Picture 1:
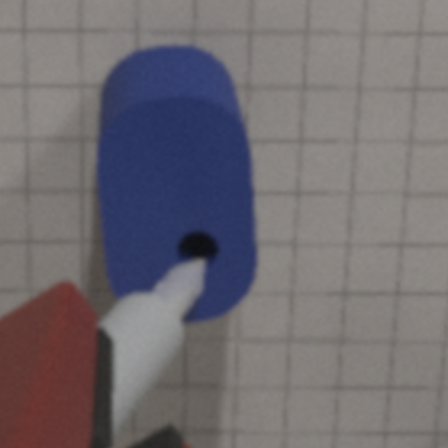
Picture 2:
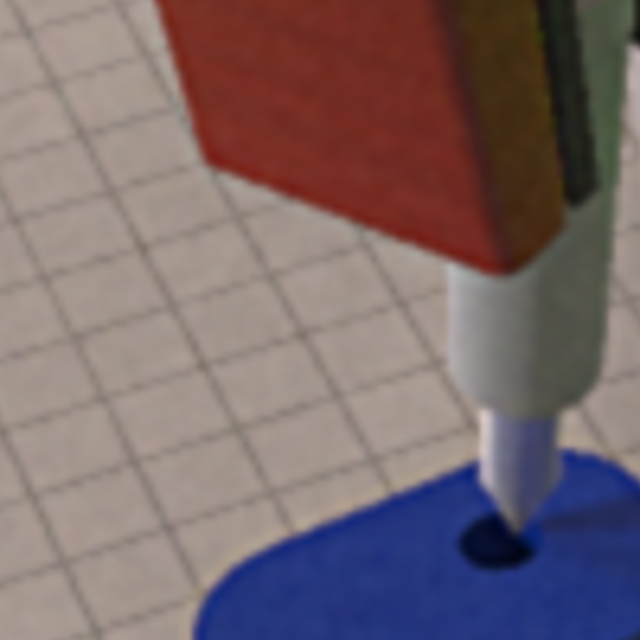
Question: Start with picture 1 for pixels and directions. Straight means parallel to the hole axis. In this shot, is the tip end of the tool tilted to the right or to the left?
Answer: It's tilted to the right.
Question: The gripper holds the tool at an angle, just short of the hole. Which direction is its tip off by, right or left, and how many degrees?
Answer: Right, 20.2 degrees
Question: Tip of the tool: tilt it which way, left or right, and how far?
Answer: 20.2° to the left
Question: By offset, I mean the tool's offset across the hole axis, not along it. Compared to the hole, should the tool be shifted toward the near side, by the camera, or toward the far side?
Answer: Toward the near side, 1.6 mm.
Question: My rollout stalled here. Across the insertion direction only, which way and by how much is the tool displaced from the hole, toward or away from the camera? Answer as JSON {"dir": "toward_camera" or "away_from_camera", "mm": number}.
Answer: {"dir": "away_from_camera", "mm": 1.6}
